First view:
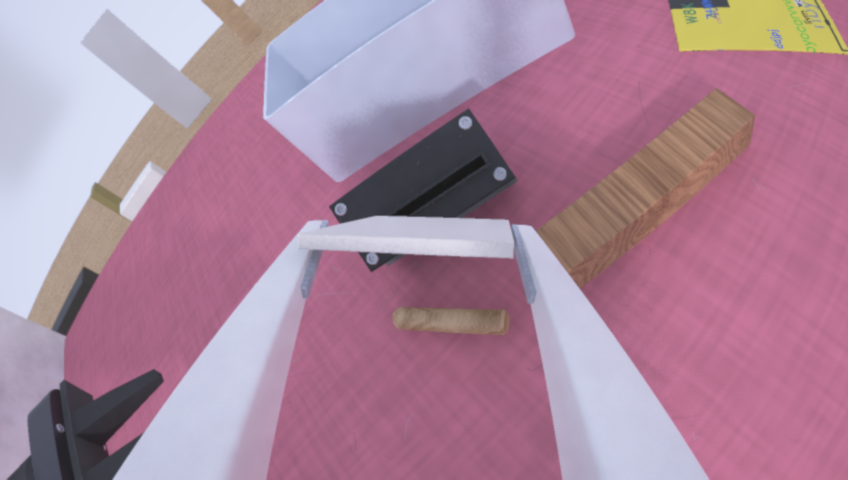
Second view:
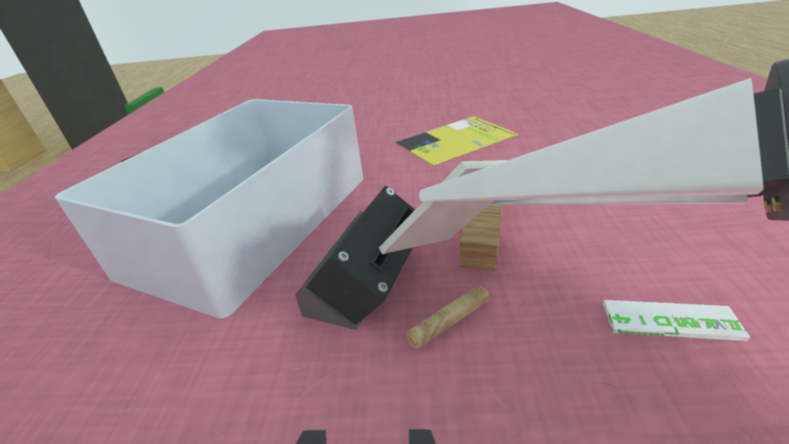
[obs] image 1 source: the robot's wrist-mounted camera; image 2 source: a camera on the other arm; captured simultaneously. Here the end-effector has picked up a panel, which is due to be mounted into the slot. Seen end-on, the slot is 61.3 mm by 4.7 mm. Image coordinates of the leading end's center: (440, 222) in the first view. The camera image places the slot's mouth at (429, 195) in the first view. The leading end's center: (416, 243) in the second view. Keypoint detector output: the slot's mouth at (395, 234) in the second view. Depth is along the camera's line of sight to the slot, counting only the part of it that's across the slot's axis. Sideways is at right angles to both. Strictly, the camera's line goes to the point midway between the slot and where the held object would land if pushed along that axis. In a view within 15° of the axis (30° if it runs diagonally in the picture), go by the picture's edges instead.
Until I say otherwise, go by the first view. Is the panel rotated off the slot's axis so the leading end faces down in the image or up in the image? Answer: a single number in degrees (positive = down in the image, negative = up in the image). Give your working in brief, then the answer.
Leading end at (440, 222)
50 mm back along its center line: (420, 234)
If it were straight, that would be at (422, 233)
The difference has a component of 0.4 px down in the image
At about 2.94 px/mm, that's 0.4 / 2.94 = 0.1 mm
Its back end leans asin(0.1 / 50) = 0° that way
Answer: 0

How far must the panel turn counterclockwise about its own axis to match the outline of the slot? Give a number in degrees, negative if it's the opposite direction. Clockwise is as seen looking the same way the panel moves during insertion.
35

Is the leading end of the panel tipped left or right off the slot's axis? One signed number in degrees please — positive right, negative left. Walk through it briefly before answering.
Leading end at (440, 222)
50 mm back along its center line: (420, 234)
If it were straight, that would be at (422, 233)
The difference has a component of 2.7 px left
At about 2.92 px/mm, that's 2.7 / 2.92 = 0.9 mm
Its back end leans asin(0.9 / 50) = 1° that way, so its leading end points right
Answer: 1

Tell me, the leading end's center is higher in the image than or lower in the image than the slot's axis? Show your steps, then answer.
Leading end at (440, 222), slot at (429, 195)
Gap along the axis ≈ 6.8 mm
Pushed straight in, it lands at (442, 221)
Its miss has a component of 25.5 px down in the image
Scale that way ≈ 2.13 px/mm
Offset = 25.5 / 2.13 = 12.0 mm
Answer: Lower

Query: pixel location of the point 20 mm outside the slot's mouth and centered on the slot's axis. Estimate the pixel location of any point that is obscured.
(422, 196)

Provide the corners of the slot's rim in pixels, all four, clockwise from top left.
(374, 227), (480, 155), (486, 163), (379, 235)

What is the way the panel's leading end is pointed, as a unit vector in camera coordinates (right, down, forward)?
[0.18, -0.12, 0.98]

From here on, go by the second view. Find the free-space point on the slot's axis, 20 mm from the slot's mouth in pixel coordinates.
(412, 217)

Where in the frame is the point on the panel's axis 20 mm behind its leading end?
(434, 226)

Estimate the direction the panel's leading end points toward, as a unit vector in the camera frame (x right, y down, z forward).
[-0.51, 0.54, 0.67]

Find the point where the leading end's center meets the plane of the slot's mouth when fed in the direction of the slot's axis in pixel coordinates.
(411, 248)

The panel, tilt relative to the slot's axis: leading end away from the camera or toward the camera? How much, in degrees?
1° away

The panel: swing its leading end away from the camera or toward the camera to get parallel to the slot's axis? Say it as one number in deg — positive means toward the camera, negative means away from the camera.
1

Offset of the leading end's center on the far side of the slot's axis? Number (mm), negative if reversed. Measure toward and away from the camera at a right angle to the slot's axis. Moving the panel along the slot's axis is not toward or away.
1.3

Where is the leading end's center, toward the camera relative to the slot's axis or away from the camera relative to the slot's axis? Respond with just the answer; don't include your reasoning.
Away
